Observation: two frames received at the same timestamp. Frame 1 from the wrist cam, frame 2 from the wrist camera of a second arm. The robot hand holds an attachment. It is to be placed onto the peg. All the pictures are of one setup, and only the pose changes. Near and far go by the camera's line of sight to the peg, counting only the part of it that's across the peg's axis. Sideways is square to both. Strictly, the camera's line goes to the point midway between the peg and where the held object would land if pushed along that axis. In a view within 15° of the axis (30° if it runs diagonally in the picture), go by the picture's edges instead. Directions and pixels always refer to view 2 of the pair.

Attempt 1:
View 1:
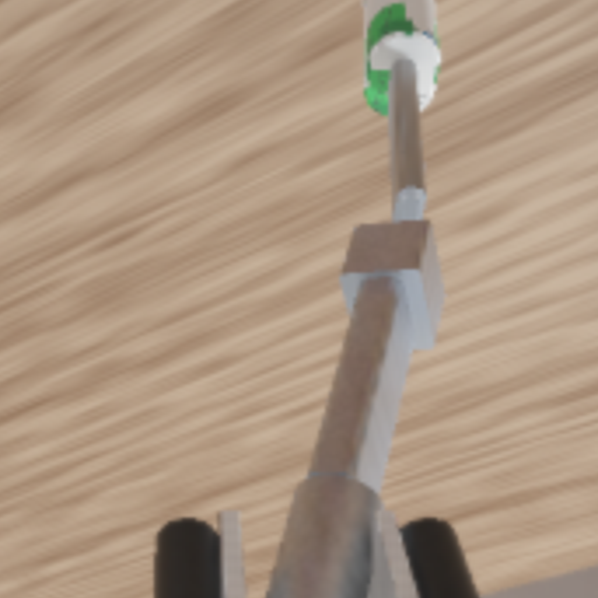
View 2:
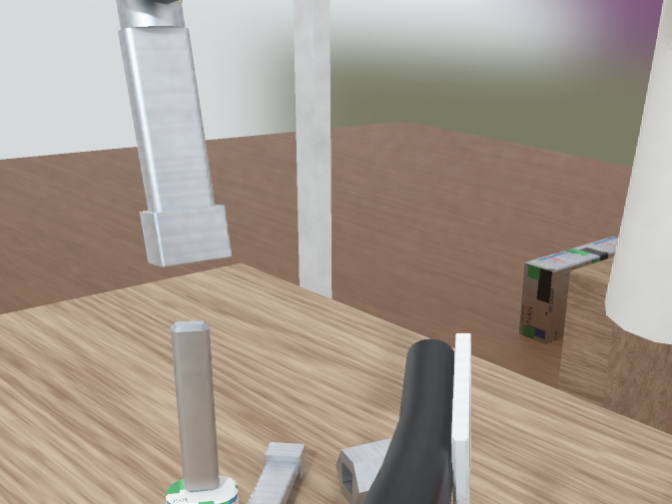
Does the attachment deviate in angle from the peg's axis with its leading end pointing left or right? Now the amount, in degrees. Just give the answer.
right, 5°
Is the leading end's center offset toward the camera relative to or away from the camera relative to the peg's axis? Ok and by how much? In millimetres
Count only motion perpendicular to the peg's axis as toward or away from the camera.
away, 2 mm
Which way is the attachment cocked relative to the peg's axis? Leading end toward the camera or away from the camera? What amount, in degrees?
toward, 11°

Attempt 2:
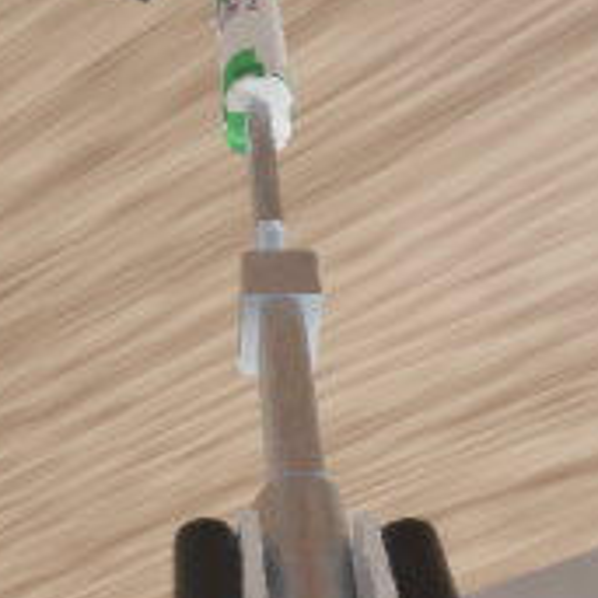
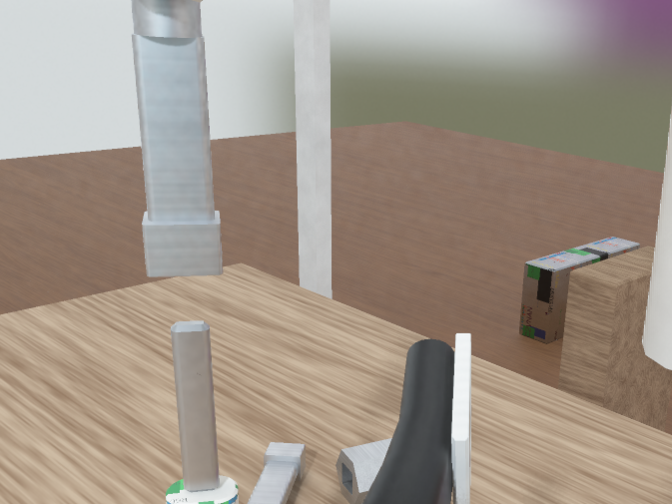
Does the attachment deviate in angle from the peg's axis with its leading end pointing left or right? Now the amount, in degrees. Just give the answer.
0°
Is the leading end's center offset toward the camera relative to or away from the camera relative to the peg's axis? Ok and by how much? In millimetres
0 mm
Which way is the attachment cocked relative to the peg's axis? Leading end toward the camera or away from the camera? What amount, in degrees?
0°

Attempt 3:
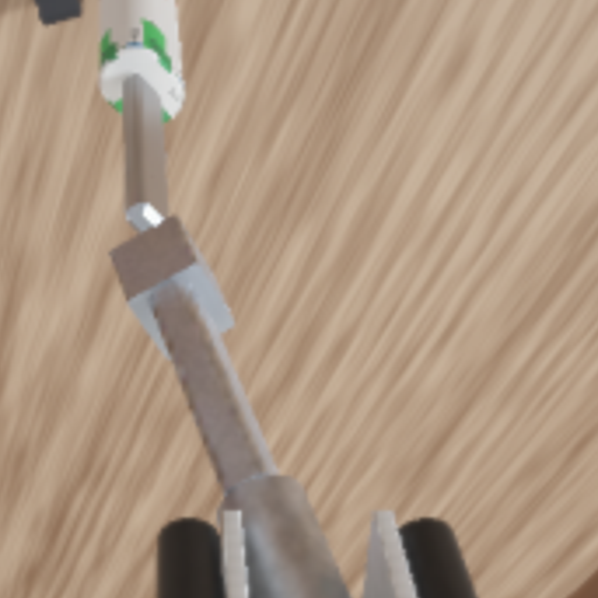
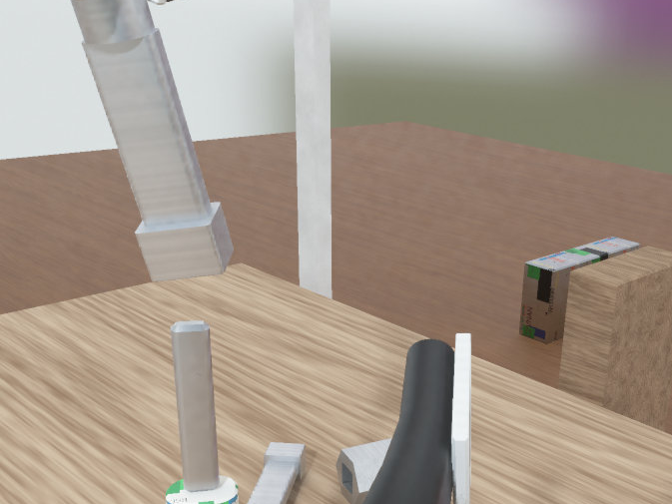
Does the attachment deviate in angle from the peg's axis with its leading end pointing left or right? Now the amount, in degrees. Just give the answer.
right, 12°
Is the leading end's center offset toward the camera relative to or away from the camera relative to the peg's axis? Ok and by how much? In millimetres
toward, 4 mm
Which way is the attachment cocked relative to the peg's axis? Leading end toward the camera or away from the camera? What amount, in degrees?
away, 8°

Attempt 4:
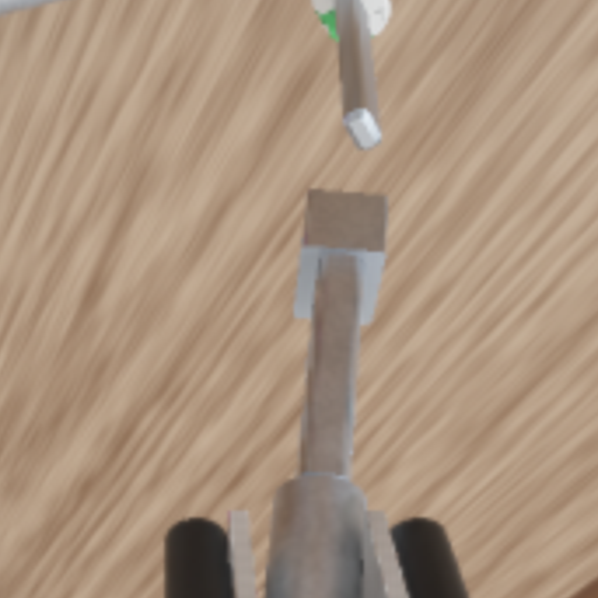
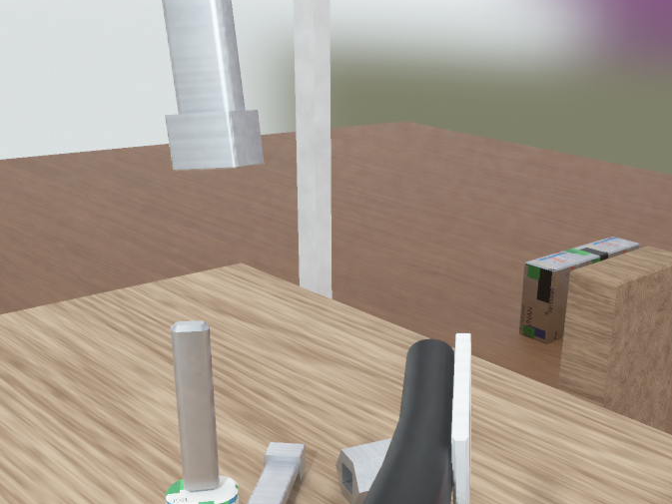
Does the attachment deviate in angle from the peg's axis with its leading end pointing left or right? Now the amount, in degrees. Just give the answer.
right, 4°
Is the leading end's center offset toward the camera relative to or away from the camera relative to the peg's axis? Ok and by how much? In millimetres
away, 1 mm
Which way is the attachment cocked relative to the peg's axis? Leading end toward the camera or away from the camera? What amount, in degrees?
toward, 9°

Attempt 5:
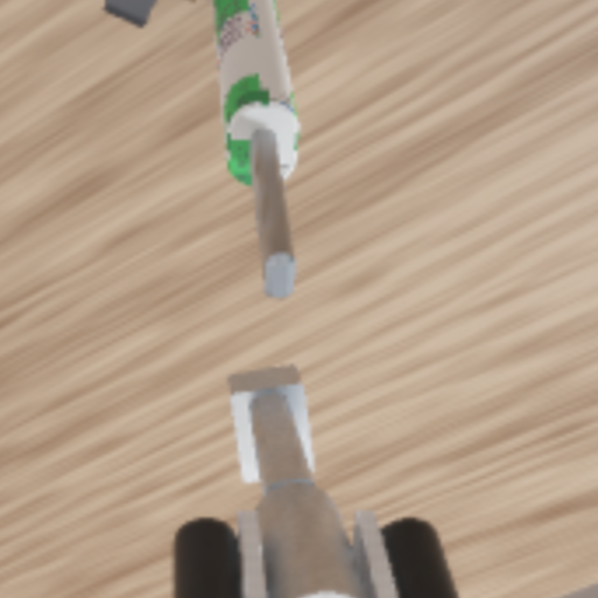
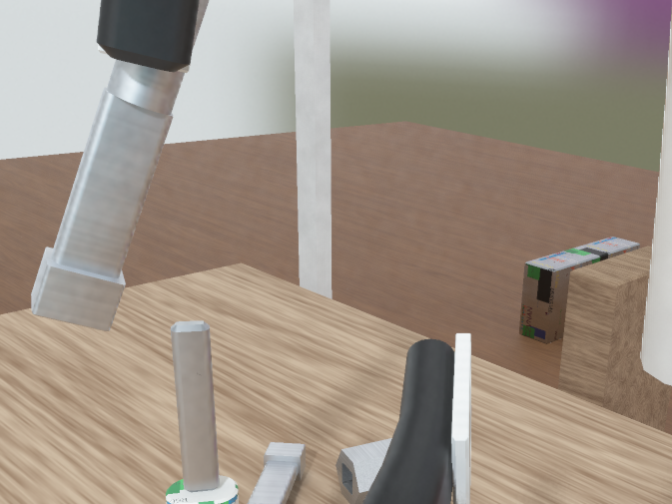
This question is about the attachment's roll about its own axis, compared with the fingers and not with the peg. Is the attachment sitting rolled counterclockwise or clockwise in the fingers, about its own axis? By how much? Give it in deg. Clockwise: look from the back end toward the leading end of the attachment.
counterclockwise, 9°
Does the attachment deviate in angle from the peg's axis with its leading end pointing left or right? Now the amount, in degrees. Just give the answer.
left, 22°
